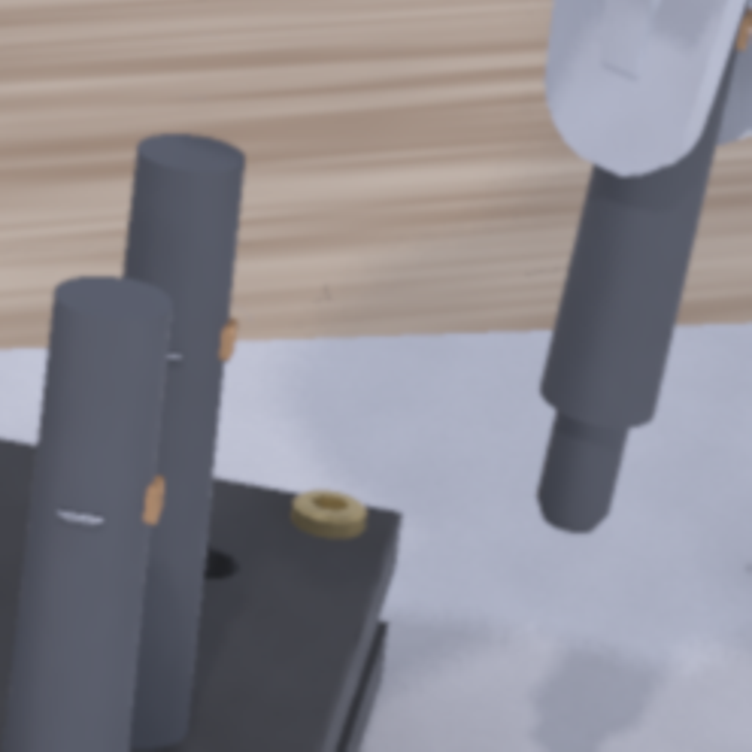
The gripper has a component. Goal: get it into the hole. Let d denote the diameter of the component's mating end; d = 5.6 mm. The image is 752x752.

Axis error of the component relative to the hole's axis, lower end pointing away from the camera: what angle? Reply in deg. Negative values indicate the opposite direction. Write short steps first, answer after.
If it were straight, the component would be seen about 67° from end-on
It's seen about 64° from end-on
Its tail end leans 67 - 64 = 3° nearer to the camera, so its lower end points further from the camera
Answer: +3

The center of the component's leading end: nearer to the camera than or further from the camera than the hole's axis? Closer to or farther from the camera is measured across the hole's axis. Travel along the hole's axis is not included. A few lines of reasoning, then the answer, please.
Lower end at [568, 520], hole at [198, 561]
Gap along the axis ≈ 13.9 mm
Pushed straight in, it lands at [546, 684]
Its miss has a component of 67.7 px nearer to the camera
Scale that way ≈ 5.33 px/mm
Offset = 67.7 / 5.33 = 12.7 mm
Answer: Nearer

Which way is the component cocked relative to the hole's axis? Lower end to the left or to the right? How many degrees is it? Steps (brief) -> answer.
Lower end at [568, 520]
20 mm back along its center line: [623, 287]
If it were straight, that would be at [601, 278]
The difference has a component of 22.1 px to the right
At about 13.77 px/mm, that's 22.1 / 13.77 = 1.6 mm
Its tail end leans asin(1.6 / 20) = 5° that way, so its lower end points to the left
Answer: 5° left

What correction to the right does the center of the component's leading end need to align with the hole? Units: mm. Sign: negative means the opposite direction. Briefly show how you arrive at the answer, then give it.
Lower end at [568, 520], hole at [198, 561]
Gap along the axis ≈ 13.9 mm
Pushed straight in, it lands at [546, 684]
Its miss has a component of 360.4 px to the right
Scale that way ≈ 12.94 px/mm
Offset = 360.4 / 12.94 = 27.9 mm
Answer: -27.9
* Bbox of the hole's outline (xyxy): [159, 545, 237, 579]
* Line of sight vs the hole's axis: 66°
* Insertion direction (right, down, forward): [-0.05, 0.96, 0.29]
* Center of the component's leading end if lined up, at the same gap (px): [216, 404]
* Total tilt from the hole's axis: 5°
